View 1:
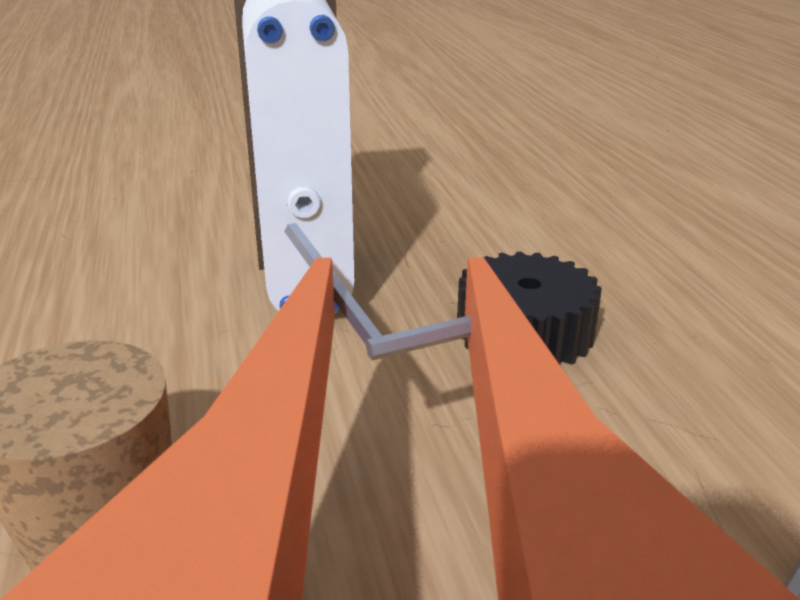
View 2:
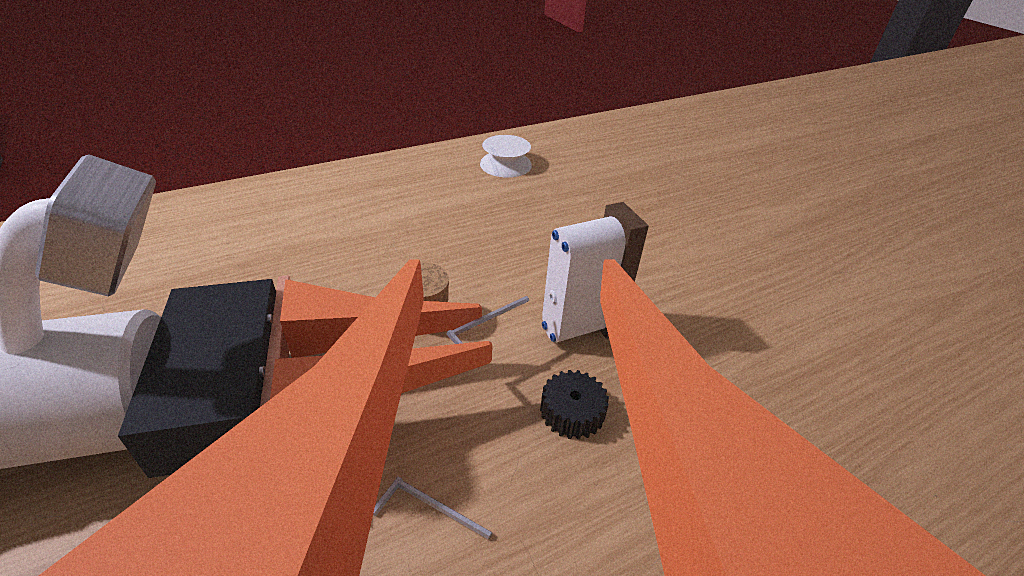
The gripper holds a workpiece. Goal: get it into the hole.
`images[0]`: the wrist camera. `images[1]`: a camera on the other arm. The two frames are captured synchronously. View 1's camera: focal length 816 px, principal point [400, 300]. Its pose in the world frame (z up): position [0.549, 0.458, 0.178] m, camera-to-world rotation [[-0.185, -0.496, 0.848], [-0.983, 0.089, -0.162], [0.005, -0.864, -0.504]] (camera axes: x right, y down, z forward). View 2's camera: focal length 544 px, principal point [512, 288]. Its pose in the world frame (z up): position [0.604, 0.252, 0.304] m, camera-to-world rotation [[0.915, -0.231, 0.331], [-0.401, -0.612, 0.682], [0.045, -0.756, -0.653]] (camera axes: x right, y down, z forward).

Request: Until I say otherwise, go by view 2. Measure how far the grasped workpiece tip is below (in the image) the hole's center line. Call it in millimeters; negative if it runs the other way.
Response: -2.6

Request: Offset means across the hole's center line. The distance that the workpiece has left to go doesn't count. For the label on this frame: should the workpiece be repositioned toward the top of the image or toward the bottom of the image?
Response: Bottom

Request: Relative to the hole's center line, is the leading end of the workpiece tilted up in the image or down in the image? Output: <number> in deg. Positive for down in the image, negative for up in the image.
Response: -9

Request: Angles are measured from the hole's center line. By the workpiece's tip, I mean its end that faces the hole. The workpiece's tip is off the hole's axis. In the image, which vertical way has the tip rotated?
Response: Up

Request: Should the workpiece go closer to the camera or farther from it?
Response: Closer

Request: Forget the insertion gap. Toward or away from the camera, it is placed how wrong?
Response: Too far away from the camera

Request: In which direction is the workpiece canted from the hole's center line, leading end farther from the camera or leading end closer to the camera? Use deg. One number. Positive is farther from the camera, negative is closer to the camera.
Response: 9

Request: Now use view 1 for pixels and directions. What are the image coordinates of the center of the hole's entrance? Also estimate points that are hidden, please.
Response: [304, 204]

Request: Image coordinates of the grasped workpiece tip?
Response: [291, 229]

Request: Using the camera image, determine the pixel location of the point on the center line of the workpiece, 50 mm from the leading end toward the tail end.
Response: [379, 348]

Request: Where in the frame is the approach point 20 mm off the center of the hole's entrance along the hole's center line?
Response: [312, 242]

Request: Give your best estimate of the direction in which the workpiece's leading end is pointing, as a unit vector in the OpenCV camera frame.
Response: [-0.40, -0.47, 0.79]

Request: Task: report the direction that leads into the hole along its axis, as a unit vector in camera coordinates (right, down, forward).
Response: [-0.19, -0.50, 0.85]

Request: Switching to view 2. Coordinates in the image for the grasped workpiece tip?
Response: [527, 298]

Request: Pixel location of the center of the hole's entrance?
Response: [551, 297]

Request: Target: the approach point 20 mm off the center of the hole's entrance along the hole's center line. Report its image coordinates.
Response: [518, 305]

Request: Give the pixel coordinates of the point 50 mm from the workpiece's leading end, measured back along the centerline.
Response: [450, 334]

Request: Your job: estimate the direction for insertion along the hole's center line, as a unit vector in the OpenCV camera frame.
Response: [0.91, -0.23, 0.33]

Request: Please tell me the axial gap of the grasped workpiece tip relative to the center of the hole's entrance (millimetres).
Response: 12.8 mm

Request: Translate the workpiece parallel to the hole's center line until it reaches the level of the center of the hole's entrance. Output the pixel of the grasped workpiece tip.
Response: [548, 293]

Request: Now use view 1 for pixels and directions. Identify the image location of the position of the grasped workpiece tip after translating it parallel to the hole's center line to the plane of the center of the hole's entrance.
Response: [287, 206]
